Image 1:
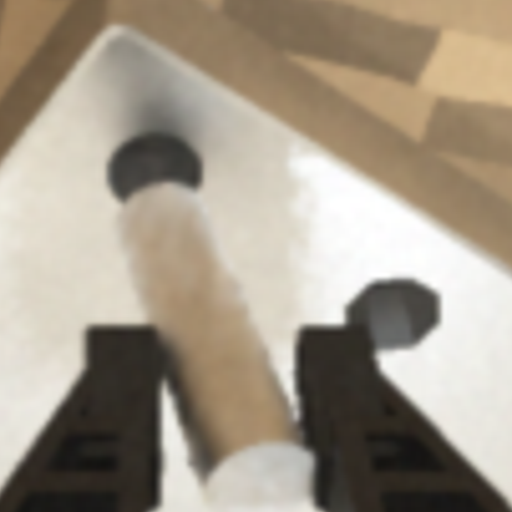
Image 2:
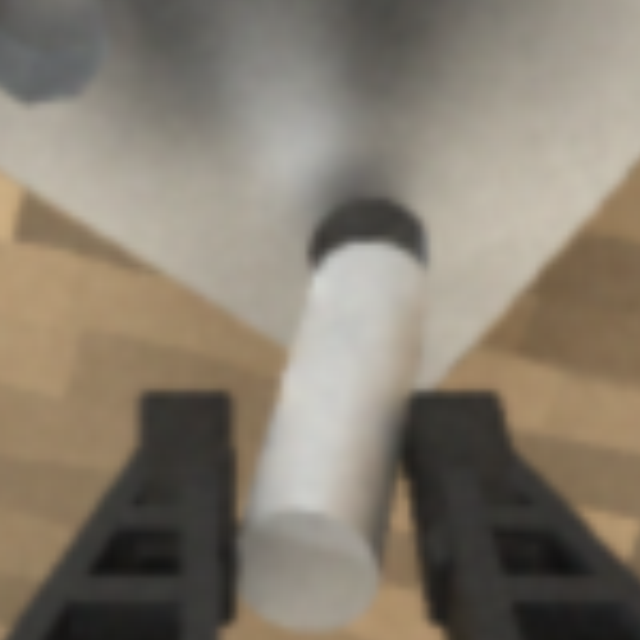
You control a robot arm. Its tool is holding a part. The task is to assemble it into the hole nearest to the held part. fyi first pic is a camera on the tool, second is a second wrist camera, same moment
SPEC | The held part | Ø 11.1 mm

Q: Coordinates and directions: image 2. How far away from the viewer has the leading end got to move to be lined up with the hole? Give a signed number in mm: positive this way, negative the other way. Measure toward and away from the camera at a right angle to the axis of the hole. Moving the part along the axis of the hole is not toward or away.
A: 1
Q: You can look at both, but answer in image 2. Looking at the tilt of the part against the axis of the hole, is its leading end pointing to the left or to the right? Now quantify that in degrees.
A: Right, 11°
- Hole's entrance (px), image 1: (154, 174)
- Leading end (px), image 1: (161, 223)
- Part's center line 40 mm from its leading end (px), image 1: (252, 461)
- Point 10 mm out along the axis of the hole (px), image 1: (156, 222)
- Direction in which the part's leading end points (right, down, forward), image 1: [-0.20, -0.62, 0.76]
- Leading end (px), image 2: (371, 295)
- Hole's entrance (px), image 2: (369, 252)
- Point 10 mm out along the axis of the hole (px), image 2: (378, 301)
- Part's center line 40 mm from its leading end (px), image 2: (310, 546)
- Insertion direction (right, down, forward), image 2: [0.00, -0.52, 0.85]
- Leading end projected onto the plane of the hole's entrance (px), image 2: (363, 248)
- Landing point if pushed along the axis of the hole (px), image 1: (159, 177)
